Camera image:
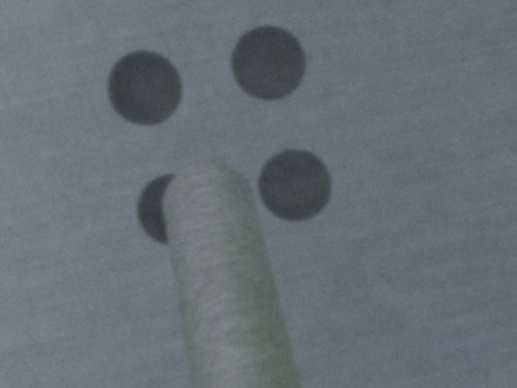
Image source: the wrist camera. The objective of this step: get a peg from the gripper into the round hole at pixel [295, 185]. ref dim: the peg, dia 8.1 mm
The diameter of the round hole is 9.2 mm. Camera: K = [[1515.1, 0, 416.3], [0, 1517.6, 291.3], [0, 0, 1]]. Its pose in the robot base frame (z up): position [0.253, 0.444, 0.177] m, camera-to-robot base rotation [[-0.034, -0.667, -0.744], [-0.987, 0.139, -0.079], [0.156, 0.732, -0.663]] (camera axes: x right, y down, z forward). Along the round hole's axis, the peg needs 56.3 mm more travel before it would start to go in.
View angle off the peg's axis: 31°
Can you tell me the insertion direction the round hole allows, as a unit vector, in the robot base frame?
[-0.57, -0.05, -0.82]
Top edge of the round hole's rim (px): (294, 149)
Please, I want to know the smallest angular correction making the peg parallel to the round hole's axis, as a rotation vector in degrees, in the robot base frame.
[-7, 22, 3]
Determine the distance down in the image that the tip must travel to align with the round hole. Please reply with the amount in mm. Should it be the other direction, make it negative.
7.6
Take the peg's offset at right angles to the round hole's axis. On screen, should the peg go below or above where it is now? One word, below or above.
below
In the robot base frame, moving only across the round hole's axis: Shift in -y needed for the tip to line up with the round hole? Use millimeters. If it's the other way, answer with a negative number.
5.3
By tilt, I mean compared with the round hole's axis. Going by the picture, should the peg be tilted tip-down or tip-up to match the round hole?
tip-down
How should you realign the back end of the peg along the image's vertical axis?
Tilt it up
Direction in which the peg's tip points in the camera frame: [-0.22, -0.55, 0.80]
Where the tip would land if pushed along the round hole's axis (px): (243, 125)
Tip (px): (208, 202)
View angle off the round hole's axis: 9°
